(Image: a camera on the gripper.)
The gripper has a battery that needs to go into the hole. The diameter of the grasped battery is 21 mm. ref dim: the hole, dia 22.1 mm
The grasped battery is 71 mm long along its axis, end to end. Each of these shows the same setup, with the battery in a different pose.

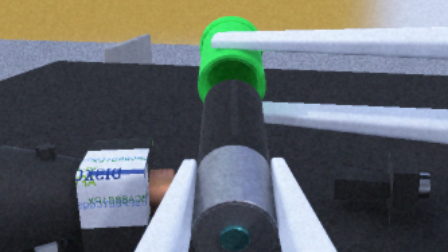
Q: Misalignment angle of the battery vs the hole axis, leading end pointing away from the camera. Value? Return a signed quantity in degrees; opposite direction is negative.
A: 0
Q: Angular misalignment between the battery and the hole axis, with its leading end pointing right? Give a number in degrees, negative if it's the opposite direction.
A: 0
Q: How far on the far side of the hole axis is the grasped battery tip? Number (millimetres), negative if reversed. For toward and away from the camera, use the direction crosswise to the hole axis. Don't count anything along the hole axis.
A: -7.4
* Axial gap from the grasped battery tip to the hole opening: 33.3 mm

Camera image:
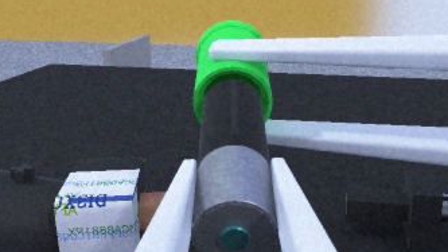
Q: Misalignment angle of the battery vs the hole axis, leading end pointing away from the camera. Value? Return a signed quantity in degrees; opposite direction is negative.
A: 0
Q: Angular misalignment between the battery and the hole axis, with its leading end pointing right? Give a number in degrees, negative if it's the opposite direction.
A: 0
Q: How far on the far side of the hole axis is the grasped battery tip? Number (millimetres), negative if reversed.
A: 0.0
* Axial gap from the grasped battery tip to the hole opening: 1.8 mm

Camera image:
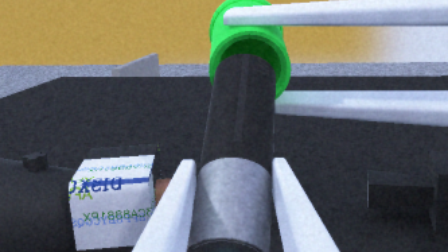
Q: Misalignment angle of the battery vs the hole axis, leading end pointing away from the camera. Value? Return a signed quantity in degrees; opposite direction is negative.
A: -19
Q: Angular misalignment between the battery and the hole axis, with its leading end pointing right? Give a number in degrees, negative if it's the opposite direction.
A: 7
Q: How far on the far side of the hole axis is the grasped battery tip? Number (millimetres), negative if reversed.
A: 0.8
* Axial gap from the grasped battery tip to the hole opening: 3.5 mm

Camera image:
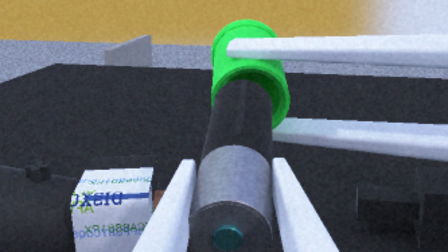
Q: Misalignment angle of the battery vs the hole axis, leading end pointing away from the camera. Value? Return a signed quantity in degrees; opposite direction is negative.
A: 0
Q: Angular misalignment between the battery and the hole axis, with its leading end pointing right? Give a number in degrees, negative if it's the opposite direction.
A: 4
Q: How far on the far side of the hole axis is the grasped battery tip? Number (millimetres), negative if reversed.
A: -0.2
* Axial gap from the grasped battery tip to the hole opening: 3.4 mm

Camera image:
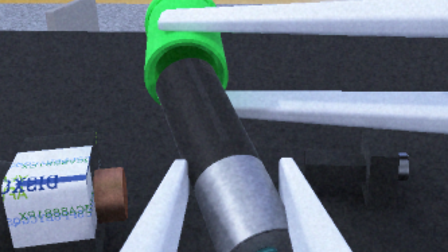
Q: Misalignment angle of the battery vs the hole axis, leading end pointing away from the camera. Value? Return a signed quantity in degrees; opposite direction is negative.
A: -12
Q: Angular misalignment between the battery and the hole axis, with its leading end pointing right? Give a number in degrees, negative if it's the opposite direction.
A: -14
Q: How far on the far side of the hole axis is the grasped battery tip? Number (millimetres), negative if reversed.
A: 0.3
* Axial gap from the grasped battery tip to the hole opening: 3.1 mm

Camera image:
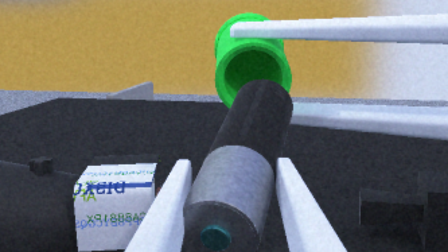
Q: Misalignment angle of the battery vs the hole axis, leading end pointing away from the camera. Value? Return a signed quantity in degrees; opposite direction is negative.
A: -4
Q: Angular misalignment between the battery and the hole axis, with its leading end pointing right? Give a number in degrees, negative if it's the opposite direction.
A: 14
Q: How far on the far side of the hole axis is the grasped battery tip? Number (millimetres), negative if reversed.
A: 6.4
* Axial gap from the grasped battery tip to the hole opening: 11.1 mm

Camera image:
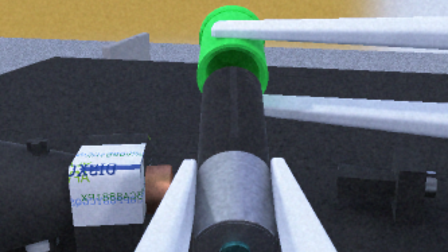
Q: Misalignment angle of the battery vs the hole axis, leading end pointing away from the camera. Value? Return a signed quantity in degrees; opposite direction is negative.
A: -8
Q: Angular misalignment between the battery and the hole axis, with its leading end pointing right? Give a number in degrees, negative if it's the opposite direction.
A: 0
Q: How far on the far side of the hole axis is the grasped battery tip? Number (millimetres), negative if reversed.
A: -5.7
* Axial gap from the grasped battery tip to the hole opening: 25.7 mm

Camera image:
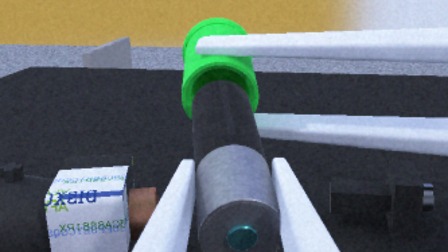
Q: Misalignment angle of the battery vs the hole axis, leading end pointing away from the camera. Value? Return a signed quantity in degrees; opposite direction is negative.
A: 0
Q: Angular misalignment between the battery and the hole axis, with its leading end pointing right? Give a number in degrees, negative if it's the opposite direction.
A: -3
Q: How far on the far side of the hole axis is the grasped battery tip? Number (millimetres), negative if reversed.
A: -0.3
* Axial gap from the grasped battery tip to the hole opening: 8.1 mm
